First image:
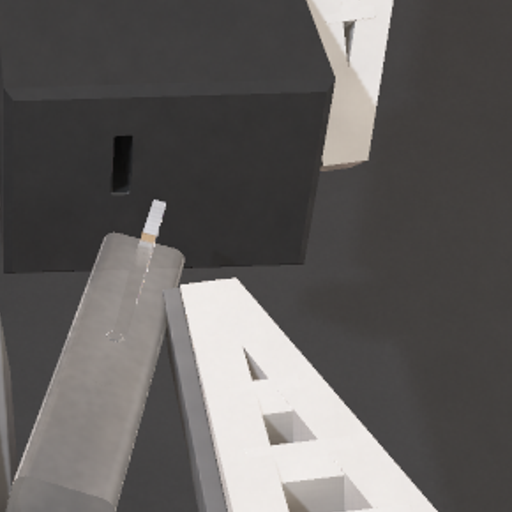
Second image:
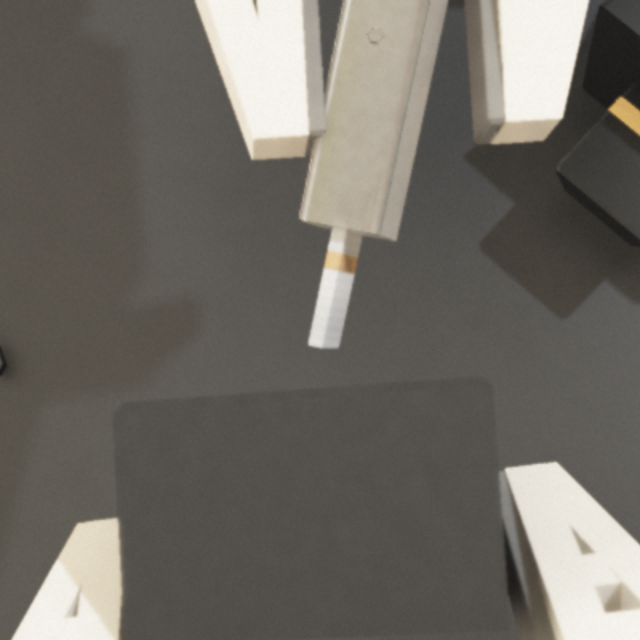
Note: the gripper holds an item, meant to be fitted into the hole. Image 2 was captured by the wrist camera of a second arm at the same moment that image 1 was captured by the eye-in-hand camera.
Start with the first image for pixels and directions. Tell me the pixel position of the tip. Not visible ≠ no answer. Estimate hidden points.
(152, 227)
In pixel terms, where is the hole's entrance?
(122, 165)
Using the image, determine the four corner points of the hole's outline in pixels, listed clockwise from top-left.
(114, 137), (132, 136), (129, 193), (111, 193)
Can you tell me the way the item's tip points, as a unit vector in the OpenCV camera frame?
[0.26, -0.51, 0.82]
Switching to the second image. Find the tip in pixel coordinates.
(323, 346)
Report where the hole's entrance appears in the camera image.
(354, 396)
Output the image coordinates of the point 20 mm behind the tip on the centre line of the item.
(383, 62)
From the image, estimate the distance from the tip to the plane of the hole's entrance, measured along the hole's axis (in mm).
4.0 mm
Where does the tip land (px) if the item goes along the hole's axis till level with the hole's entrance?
(327, 402)
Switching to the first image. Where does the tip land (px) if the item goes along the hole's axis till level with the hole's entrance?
(146, 195)
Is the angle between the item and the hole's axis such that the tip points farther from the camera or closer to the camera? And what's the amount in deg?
Farther, 13°
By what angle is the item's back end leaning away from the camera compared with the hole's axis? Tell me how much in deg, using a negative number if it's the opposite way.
-13
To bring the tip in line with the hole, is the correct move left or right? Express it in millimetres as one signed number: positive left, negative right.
1.4
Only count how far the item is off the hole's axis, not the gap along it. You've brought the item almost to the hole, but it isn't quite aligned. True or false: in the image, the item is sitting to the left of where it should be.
False
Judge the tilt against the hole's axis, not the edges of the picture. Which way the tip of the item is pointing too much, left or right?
It points too much to the right.
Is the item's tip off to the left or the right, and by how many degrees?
The right, 14°
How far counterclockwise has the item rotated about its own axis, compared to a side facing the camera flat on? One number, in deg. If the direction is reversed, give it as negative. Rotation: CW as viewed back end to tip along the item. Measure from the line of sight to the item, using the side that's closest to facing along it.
2
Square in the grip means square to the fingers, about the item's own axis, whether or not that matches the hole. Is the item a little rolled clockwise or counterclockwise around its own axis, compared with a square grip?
Clockwise
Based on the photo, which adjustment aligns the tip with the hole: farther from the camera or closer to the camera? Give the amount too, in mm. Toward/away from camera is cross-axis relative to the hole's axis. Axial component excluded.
Closer, 3.3 mm
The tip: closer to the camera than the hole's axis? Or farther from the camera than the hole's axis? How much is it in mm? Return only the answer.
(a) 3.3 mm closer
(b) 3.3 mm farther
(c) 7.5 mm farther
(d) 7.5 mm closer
b
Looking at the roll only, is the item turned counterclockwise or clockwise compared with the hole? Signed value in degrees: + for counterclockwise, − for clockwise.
-9
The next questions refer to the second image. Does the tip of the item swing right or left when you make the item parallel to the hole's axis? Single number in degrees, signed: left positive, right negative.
-15
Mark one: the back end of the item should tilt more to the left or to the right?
left
